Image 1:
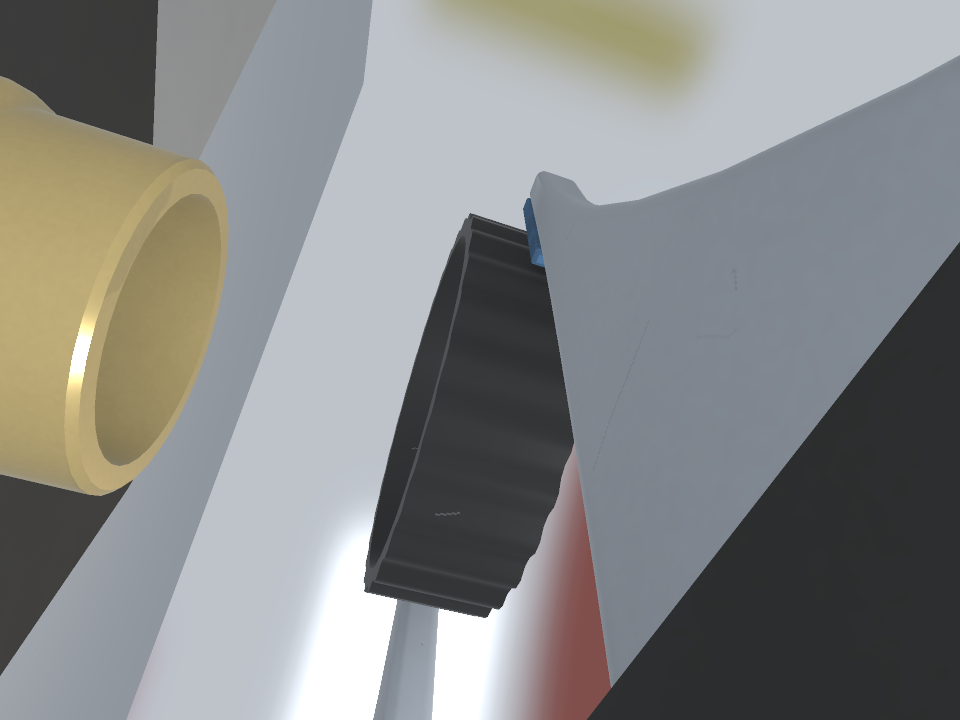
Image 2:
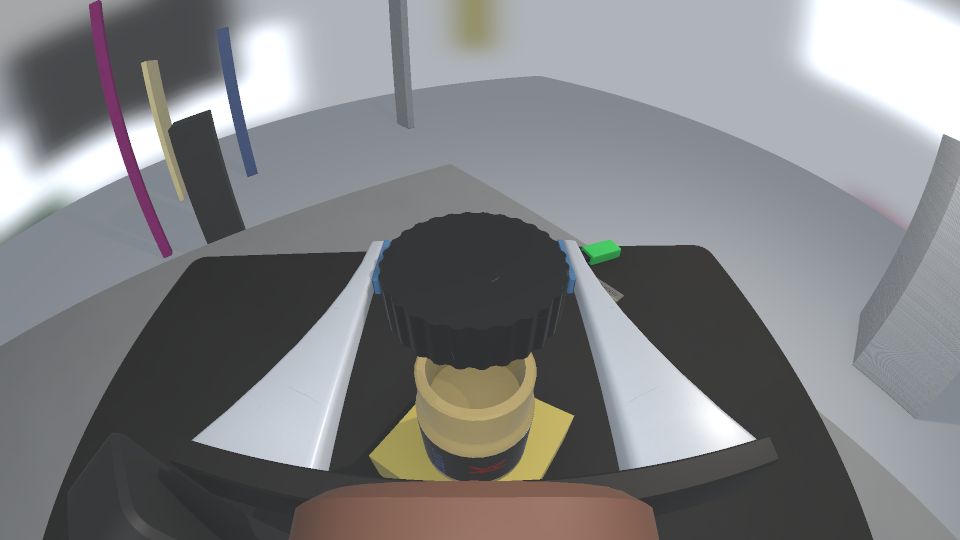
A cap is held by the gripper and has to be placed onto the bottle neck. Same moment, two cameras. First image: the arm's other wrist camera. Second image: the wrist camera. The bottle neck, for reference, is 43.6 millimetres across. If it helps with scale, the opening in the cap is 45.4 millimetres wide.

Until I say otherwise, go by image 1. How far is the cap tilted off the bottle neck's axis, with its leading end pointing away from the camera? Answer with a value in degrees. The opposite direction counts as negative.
0.0
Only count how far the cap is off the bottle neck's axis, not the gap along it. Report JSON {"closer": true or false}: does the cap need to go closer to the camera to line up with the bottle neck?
{"closer": false}
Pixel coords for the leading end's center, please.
(415, 397)
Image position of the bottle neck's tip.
(168, 330)
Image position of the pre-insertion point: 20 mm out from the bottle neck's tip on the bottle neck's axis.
(321, 372)
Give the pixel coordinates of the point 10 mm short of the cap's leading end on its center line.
(484, 416)
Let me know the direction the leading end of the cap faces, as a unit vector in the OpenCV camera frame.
[-0.95, -0.27, -0.15]
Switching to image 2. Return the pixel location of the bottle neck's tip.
(475, 365)
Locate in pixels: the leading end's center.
(473, 299)
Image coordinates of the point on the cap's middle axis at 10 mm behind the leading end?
(473, 272)
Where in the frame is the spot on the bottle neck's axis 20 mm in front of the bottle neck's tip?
(475, 327)
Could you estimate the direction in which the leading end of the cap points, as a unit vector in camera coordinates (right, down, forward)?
[0.02, 0.80, 0.60]
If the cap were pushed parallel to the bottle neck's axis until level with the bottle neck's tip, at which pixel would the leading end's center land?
(474, 367)
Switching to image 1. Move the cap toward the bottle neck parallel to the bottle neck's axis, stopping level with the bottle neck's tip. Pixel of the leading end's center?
(167, 329)
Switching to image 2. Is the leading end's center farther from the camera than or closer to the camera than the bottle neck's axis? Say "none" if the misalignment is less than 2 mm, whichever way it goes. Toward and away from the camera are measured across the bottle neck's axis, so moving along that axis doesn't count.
none
